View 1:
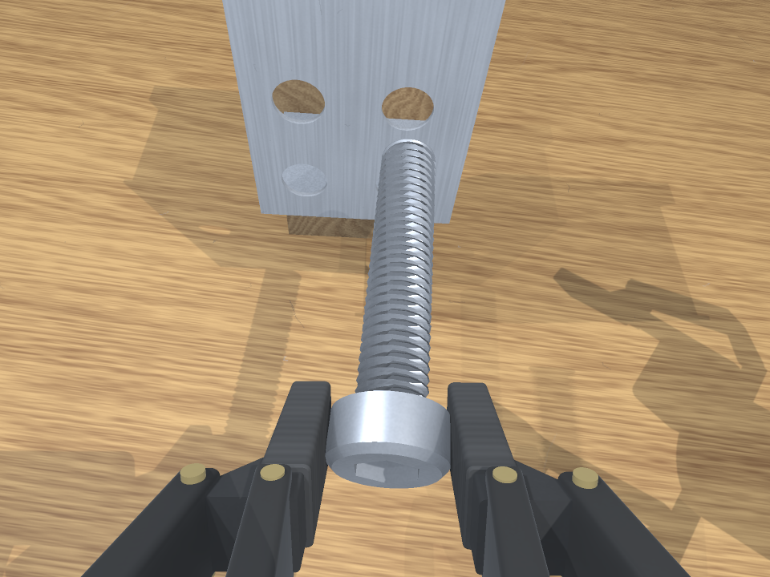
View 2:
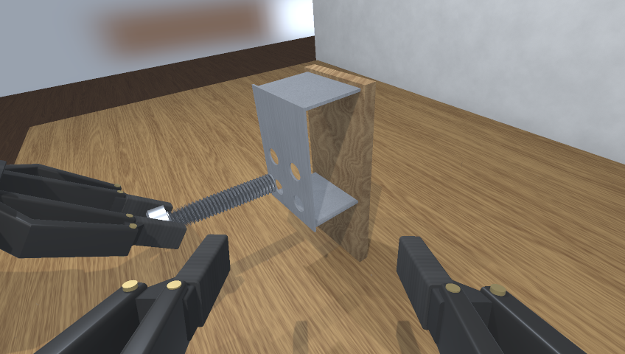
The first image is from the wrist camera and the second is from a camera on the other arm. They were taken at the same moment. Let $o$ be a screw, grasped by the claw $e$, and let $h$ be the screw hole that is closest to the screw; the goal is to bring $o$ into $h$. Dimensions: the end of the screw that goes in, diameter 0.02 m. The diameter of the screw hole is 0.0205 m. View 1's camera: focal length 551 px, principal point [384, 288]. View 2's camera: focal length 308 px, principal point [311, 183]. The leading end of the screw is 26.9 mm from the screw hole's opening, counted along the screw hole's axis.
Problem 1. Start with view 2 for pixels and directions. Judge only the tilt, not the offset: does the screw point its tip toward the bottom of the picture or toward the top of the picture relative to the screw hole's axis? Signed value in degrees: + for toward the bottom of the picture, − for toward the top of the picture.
3.5
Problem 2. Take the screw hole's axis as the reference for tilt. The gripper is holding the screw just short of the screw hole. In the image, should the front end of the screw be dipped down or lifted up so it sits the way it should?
up
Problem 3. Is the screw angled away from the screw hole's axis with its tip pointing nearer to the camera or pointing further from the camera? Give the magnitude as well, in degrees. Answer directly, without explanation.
Nearer, 1.7°
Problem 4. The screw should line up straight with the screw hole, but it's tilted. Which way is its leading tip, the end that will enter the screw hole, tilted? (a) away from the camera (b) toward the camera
b
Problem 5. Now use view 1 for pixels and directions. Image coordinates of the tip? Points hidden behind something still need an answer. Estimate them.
[408, 158]
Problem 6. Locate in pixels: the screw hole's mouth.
[407, 109]
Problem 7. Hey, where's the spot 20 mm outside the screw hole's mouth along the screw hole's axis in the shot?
[408, 145]
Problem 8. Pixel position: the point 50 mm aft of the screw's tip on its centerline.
[400, 267]
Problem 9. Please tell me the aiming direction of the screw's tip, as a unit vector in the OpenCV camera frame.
[0.07, -0.81, 0.58]
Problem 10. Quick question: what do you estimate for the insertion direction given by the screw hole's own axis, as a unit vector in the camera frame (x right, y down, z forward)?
[0.01, -0.83, 0.55]
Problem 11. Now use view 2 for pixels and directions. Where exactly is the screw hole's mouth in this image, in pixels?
[294, 172]
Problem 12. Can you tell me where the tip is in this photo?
[272, 182]
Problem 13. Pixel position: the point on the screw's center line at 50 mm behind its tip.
[224, 200]
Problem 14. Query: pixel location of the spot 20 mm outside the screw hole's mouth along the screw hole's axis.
[278, 179]
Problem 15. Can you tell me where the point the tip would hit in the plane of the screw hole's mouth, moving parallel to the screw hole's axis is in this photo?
[294, 172]
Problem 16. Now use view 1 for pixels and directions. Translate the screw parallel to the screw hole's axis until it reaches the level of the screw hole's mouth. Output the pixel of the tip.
[407, 109]
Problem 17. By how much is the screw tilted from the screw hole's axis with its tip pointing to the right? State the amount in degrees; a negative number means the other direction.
3.2
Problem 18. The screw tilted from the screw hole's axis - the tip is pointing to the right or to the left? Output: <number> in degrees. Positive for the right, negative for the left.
3.2
